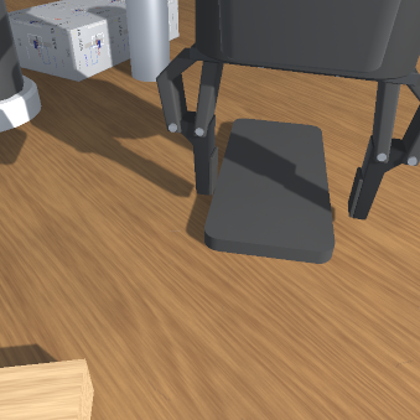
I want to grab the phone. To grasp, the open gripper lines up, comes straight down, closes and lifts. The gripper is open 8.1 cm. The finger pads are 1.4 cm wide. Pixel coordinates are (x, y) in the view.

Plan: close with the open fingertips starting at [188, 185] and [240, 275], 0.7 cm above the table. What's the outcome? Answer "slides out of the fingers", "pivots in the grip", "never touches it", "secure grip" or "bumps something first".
slides out of the fingers
